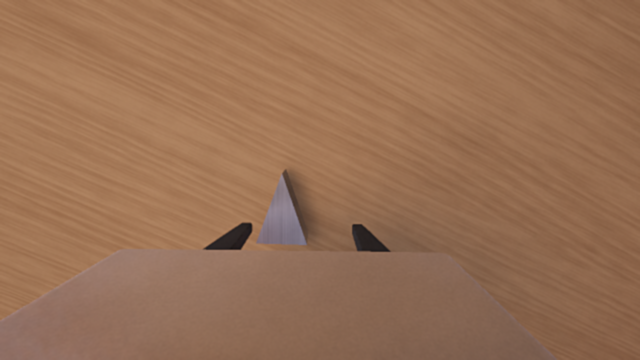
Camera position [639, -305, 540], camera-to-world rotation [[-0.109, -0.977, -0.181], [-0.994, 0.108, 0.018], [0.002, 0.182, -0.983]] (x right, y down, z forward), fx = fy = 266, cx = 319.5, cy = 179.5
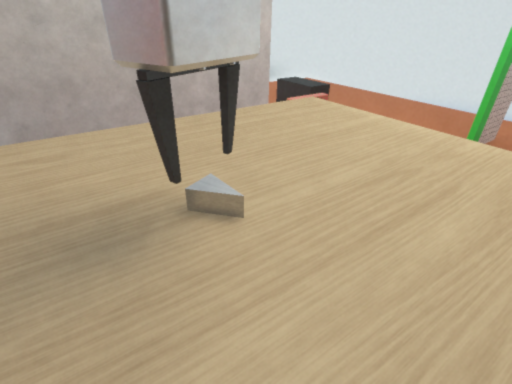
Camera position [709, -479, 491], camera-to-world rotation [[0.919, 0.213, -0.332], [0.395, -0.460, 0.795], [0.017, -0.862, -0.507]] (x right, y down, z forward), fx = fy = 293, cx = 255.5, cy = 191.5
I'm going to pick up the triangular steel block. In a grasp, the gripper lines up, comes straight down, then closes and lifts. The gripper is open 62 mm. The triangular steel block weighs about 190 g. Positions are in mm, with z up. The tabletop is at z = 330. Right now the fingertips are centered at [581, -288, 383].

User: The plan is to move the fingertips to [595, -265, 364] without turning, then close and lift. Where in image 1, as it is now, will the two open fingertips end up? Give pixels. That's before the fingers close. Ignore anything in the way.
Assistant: [222, 202] and [312, 203]

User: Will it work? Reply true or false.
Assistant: false
